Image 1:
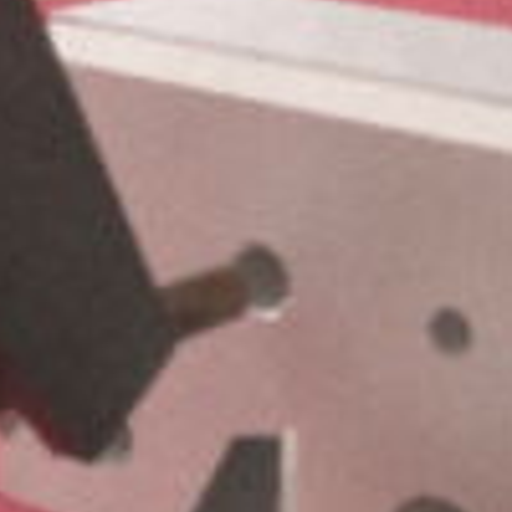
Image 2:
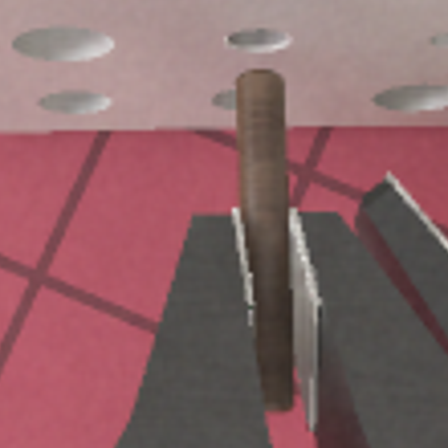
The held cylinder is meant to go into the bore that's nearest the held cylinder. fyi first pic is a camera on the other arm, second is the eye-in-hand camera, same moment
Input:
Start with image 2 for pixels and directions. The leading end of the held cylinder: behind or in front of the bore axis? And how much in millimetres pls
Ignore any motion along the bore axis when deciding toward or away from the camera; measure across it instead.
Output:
0.0 mm
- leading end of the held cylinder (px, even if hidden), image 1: (232, 290)
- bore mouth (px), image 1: (259, 280)
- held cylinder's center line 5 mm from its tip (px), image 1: (198, 303)
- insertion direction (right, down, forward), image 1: [0.62, -0.32, 0.72]
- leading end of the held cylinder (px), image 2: (259, 75)
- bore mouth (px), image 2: (258, 41)
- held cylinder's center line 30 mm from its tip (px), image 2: (268, 332)
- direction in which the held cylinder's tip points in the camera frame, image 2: [-0.01, -0.98, 0.20]
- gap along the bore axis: 4.2 mm
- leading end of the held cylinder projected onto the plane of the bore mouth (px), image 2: (258, 41)
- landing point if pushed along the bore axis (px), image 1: (259, 280)
